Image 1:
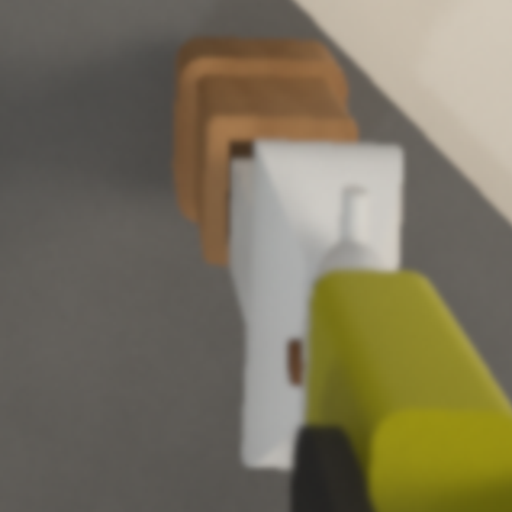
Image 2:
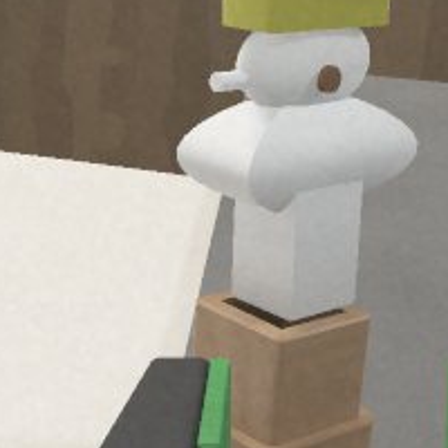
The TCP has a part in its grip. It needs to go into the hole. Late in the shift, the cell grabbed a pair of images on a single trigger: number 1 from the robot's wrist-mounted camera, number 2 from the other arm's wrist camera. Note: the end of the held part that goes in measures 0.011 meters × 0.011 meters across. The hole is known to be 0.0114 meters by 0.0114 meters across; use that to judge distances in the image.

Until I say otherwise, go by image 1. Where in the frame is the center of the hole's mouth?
(280, 193)

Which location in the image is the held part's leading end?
(280, 210)

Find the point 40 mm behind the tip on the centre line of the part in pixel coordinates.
(387, 455)

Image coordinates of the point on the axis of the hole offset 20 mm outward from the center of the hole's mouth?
(316, 291)

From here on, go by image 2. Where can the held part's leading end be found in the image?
(292, 300)

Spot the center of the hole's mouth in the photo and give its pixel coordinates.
(283, 306)

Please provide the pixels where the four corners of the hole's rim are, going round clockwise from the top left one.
(219, 300), (285, 284), (347, 311), (281, 329)

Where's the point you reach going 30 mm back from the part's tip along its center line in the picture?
(305, 64)

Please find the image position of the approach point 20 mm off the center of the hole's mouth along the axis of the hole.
(297, 151)

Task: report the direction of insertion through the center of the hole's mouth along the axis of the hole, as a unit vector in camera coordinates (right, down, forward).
[-0.08, 0.93, 0.37]

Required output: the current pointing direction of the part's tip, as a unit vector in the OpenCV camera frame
[-0.05, 0.93, 0.37]

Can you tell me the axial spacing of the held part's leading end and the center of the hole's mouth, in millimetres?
0.4 mm

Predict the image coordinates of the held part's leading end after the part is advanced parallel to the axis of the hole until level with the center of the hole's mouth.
(292, 303)

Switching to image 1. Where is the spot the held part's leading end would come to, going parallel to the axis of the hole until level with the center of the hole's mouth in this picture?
(280, 208)

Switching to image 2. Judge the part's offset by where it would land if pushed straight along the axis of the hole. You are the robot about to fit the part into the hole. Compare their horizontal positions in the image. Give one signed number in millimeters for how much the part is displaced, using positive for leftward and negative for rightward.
-1.1 mm

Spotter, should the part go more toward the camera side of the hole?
Yes

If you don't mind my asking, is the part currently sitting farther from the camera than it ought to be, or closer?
farther

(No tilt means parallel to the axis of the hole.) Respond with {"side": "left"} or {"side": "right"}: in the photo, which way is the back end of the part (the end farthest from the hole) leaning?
{"side": "left"}

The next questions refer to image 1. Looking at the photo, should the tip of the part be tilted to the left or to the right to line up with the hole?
To the right.

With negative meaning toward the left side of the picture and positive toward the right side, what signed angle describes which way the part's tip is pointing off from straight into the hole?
-2°

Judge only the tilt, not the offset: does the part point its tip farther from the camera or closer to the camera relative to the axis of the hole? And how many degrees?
Farther, 1 degree
